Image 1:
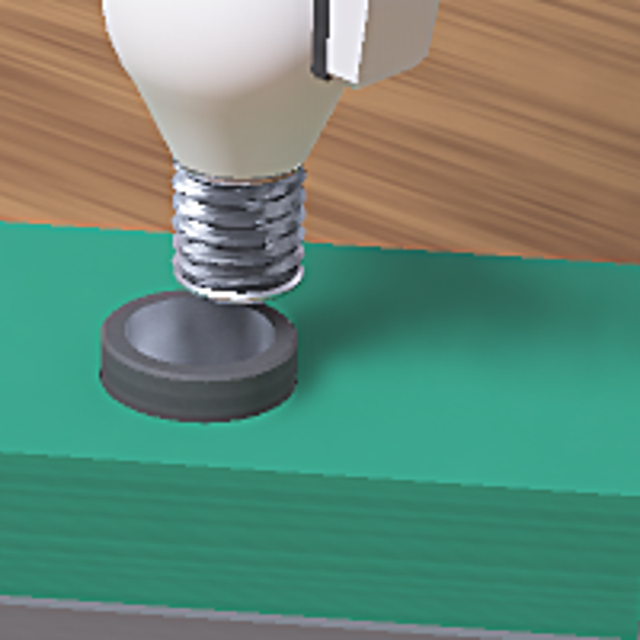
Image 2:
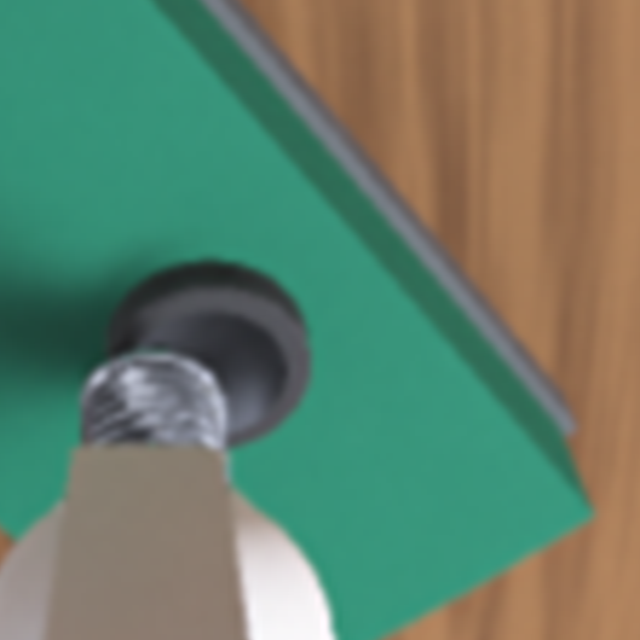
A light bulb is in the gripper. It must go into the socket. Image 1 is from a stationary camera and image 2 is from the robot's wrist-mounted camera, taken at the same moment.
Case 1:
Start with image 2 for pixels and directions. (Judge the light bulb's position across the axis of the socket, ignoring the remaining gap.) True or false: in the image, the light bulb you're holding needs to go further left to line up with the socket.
False
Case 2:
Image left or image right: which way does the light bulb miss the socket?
Image left
